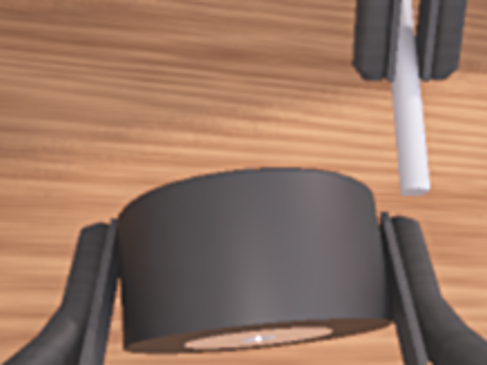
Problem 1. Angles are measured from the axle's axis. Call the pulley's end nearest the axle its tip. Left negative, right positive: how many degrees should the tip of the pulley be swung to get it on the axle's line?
4°
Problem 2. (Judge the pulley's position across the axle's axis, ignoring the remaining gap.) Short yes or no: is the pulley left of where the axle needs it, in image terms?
Yes
